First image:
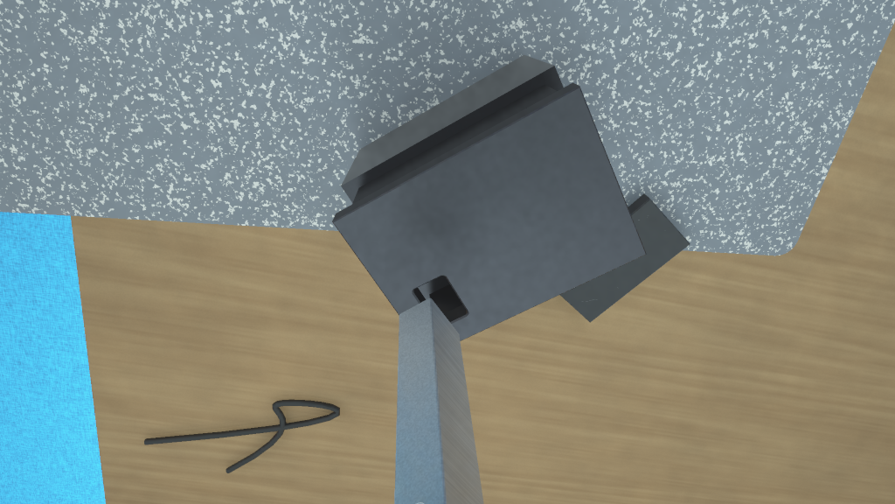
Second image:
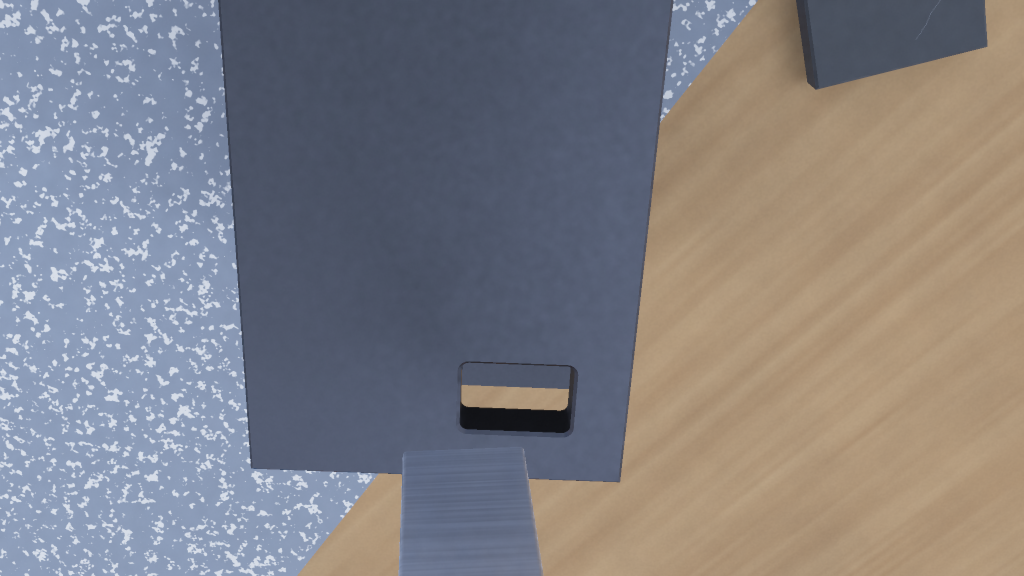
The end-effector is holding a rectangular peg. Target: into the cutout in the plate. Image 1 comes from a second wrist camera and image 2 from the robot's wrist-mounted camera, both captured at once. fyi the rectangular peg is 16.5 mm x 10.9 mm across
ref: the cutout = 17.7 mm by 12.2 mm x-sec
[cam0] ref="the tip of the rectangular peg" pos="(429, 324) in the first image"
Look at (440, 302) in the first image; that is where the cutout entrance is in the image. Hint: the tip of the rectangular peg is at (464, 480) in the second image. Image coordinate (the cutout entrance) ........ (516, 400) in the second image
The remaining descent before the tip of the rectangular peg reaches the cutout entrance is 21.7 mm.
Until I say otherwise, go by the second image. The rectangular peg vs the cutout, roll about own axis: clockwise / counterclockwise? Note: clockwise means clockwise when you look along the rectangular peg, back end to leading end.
Counterclockwise
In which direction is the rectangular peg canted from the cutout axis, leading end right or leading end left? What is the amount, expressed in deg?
Left, 4 degrees
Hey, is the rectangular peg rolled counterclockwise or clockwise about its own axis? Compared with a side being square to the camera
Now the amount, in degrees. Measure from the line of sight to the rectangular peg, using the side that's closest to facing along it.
Clockwise, 2 degrees
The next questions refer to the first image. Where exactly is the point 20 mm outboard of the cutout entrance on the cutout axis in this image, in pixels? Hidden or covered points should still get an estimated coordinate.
(442, 338)
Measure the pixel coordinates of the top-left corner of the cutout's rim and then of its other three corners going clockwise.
(412, 291), (443, 275), (468, 314), (437, 328)
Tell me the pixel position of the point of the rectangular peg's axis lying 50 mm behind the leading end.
(439, 478)
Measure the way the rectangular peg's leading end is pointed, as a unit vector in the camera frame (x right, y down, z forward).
[-0.07, -0.49, 0.87]
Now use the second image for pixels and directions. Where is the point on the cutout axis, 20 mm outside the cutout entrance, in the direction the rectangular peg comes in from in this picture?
(517, 473)
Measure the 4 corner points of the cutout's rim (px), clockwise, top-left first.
(461, 364), (575, 368), (569, 435), (459, 430)
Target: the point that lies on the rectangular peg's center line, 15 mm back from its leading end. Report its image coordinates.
(468, 550)
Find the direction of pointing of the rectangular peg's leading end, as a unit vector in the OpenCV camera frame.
[-0.07, -0.42, 0.90]
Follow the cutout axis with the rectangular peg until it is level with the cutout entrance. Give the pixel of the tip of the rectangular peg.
(469, 399)
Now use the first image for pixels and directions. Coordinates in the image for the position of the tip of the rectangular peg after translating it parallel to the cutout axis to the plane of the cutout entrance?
(429, 286)
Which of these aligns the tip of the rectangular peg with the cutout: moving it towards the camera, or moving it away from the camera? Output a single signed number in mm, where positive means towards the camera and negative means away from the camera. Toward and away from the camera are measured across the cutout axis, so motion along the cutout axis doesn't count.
-6.5
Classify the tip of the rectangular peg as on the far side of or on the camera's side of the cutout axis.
Camera's side
